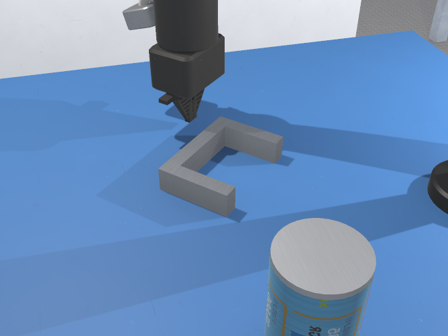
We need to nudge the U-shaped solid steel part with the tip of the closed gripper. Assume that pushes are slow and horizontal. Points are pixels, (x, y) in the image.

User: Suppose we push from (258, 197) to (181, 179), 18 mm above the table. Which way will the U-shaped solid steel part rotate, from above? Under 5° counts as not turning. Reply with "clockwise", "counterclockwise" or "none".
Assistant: clockwise
